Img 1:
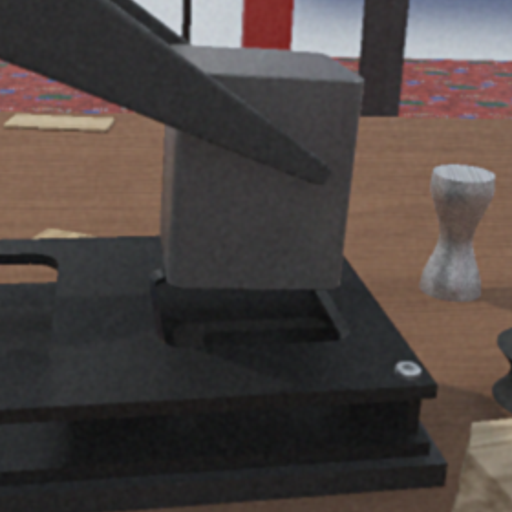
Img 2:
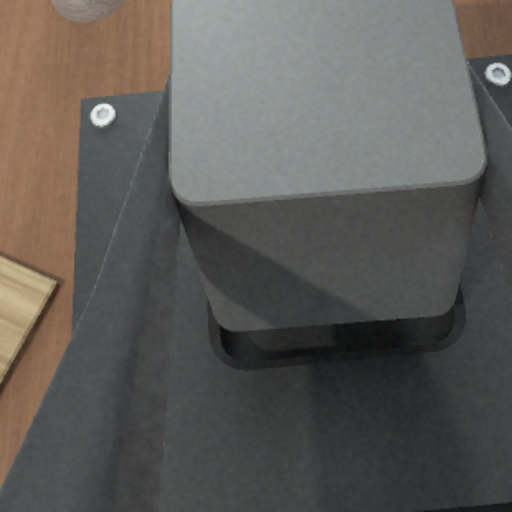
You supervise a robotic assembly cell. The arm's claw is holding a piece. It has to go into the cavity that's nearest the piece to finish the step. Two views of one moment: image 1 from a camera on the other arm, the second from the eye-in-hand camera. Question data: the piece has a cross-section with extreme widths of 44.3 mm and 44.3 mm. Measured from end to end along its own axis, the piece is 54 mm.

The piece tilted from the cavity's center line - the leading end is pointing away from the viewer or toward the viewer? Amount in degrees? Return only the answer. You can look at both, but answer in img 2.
toward, 2 degrees
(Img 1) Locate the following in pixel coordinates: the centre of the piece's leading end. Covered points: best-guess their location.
[244, 256]
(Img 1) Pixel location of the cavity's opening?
[242, 301]
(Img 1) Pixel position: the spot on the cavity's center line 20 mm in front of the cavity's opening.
[245, 233]
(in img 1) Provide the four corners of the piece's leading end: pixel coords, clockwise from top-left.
[158, 226], [306, 229], [343, 291], [167, 289]
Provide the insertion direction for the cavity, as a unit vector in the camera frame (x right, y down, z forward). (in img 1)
[-0.04, 0.95, 0.30]
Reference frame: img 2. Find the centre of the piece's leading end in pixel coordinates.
[325, 209]
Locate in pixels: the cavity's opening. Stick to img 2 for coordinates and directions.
[326, 234]
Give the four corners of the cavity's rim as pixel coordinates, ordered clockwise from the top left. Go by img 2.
[209, 143], [418, 122], [460, 338], [220, 362]
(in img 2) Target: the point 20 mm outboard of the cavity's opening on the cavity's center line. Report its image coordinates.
[324, 195]
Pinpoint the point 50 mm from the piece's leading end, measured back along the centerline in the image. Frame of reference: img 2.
[316, 70]
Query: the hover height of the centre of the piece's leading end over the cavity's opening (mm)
13 mm
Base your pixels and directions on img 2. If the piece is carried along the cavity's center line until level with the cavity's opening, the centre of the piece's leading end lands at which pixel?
[326, 235]
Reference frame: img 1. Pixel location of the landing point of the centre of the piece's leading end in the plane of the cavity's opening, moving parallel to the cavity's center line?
[242, 301]
